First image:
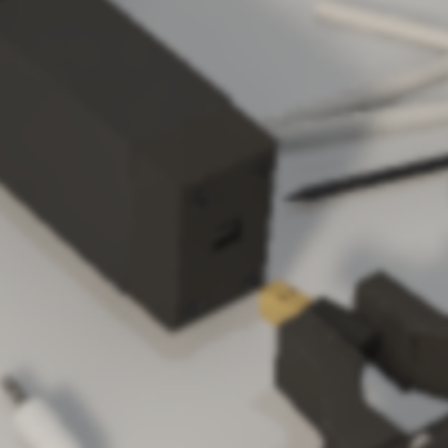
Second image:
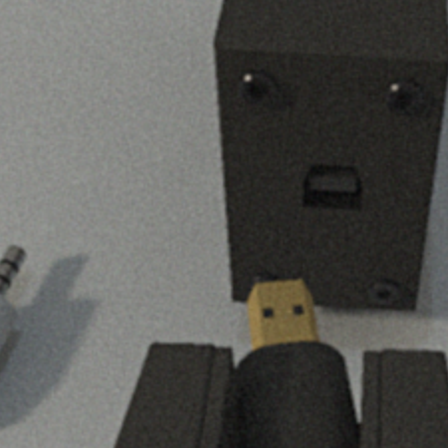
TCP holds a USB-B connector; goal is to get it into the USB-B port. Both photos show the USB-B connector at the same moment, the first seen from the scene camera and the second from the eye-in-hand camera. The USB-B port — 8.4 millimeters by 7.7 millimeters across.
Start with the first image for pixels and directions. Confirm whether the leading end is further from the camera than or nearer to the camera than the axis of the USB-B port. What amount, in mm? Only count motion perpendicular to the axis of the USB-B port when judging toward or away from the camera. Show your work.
The first image: leading end at (269,296), USB-B port at (228,233)
The second image: leading end at (279,303), USB-B port at (332,187)
Let g be the gap along the axis, d the offset away from the first image's camera, and s the offset downward in the first image
s ≈ 4.9 mm
In the first image it looks 16.7 mm out along the axis: 0.82 g + 0.57 d = 16.7
In the second image it looks -5.7 mm across the axis (right is positive): 0.63 d - 0.78 s = -5.7
Solving: g = 22.4 mm, d = -3.0 mm
=> Nearer, 3.0 mm
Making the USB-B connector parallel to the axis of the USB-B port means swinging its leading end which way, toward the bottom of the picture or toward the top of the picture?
Up
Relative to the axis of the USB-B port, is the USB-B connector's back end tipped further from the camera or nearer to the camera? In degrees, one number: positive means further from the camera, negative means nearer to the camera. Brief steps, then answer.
If it were straight, the USB-B connector would be seen about 57° from end-on
It's seen about 60° from end-on
Its back end leans 60 - 57 = 3° further from the camera, so its leading end points nearer to the camera
=> +3
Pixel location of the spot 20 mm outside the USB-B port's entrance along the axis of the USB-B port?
(282,279)
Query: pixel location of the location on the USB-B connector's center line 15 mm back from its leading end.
(319,323)
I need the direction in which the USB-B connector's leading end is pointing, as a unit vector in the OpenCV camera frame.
[-0.73, -0.46, 0.51]
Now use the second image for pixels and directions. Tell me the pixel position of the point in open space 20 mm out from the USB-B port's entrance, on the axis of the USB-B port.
(326,287)
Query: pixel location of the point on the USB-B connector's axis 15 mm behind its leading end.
(293,389)
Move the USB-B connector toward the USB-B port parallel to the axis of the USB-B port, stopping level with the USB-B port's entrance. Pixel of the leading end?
(291,189)
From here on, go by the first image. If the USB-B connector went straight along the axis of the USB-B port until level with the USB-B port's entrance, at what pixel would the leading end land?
(209,244)
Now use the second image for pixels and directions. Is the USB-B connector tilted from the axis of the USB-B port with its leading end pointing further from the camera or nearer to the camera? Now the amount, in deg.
Further, 5°
